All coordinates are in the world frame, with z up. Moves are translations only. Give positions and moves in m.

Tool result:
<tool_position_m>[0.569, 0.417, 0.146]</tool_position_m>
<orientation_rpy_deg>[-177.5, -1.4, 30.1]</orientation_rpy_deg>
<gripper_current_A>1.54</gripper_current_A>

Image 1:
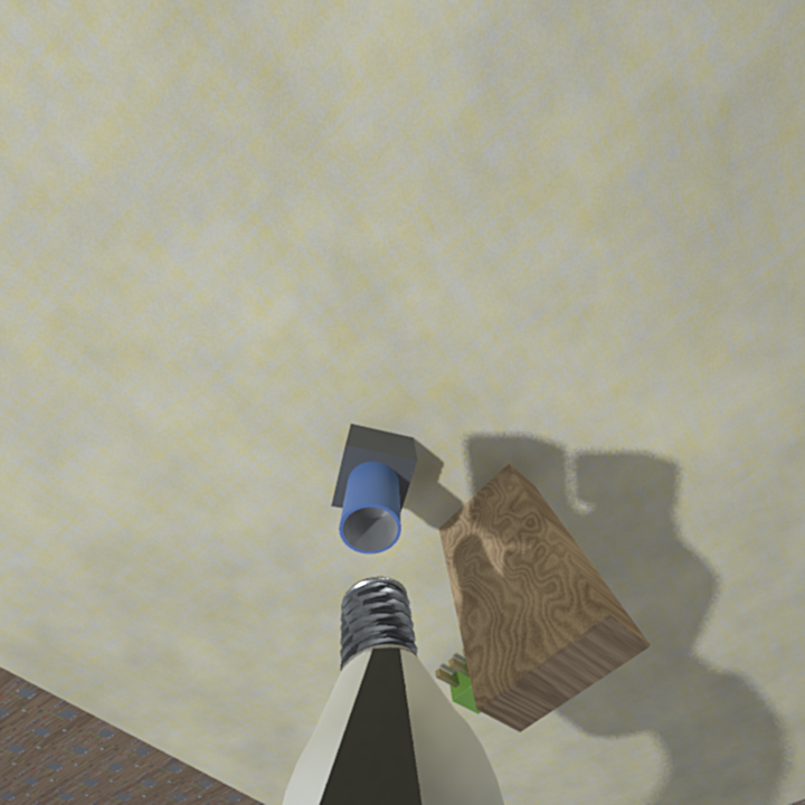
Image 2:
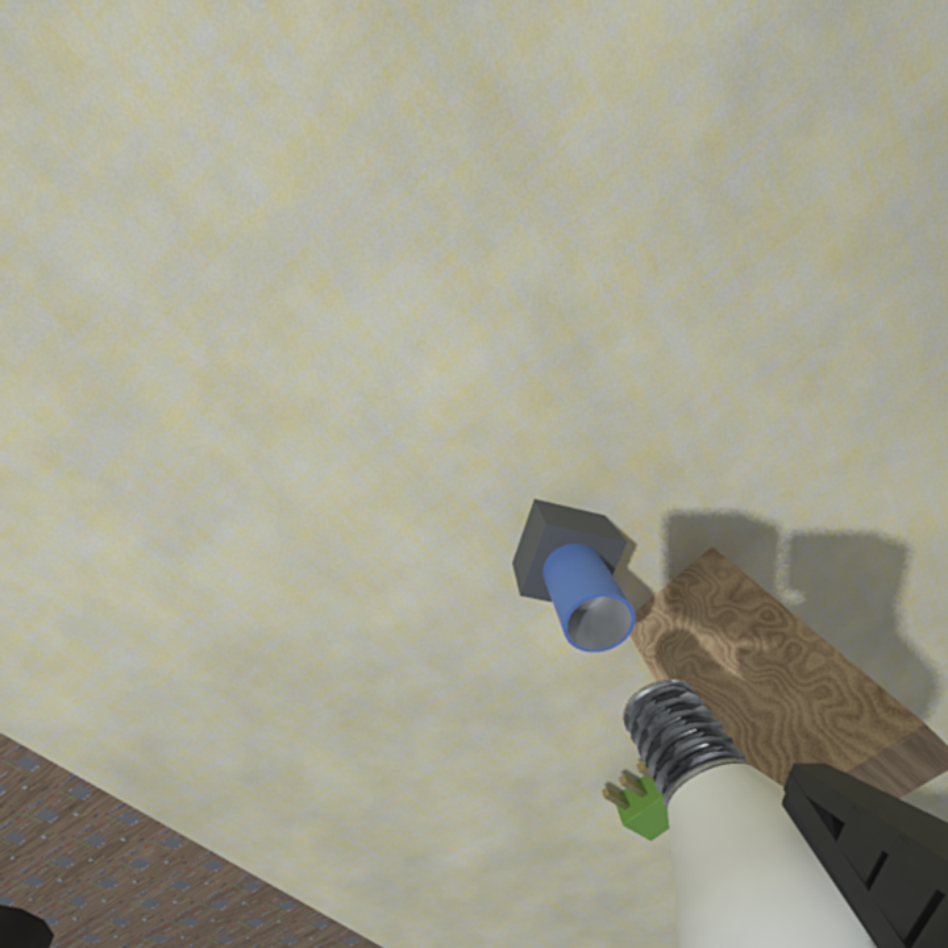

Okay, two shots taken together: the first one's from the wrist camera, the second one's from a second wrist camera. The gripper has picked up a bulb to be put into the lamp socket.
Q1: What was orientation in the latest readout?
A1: [-177.5, -1.4, 30.1]
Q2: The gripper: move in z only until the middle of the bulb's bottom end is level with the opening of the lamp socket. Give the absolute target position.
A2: [0.569, 0.417, 0.118]
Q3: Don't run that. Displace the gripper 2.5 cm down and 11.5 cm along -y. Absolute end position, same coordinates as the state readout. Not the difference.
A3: [0.569, 0.302, 0.121]
